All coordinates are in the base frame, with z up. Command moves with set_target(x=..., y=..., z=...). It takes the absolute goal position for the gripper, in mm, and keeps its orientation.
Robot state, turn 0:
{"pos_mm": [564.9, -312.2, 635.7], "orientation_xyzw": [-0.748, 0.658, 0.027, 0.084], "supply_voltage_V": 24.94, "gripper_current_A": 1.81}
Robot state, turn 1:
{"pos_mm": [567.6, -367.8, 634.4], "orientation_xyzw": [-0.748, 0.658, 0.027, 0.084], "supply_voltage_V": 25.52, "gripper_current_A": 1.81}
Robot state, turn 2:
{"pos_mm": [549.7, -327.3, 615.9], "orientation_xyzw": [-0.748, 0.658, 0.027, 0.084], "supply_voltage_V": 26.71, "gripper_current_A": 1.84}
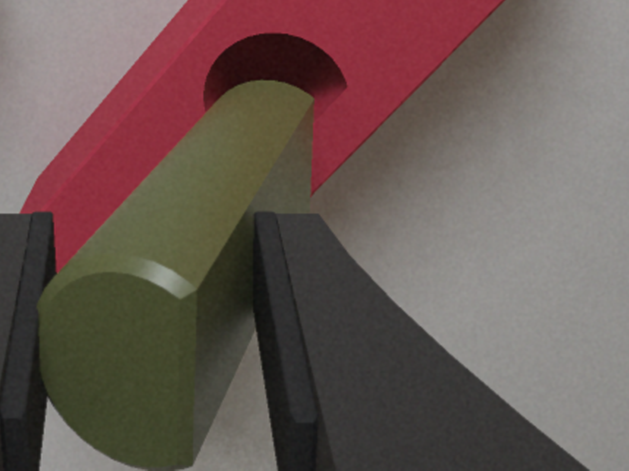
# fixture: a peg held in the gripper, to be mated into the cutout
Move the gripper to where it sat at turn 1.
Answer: set_target(x=567.6, y=-367.8, z=634.4)
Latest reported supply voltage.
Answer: 26.71 V
